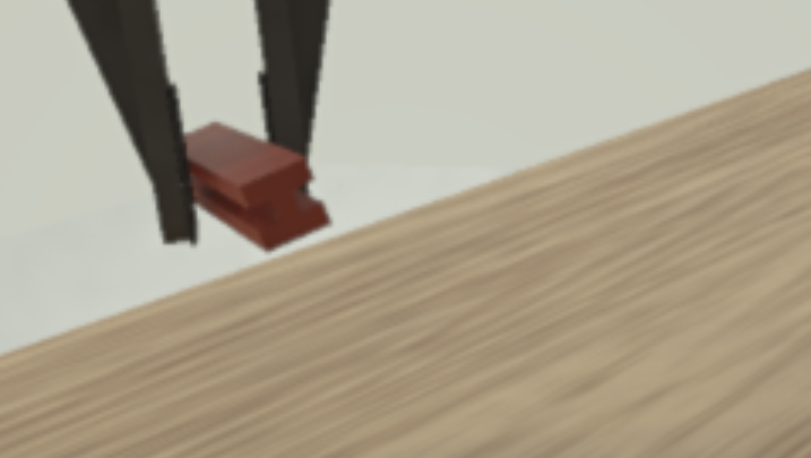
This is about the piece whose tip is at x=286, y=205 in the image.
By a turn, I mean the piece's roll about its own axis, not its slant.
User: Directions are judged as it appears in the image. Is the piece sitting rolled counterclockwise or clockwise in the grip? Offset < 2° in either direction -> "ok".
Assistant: Counterclockwise
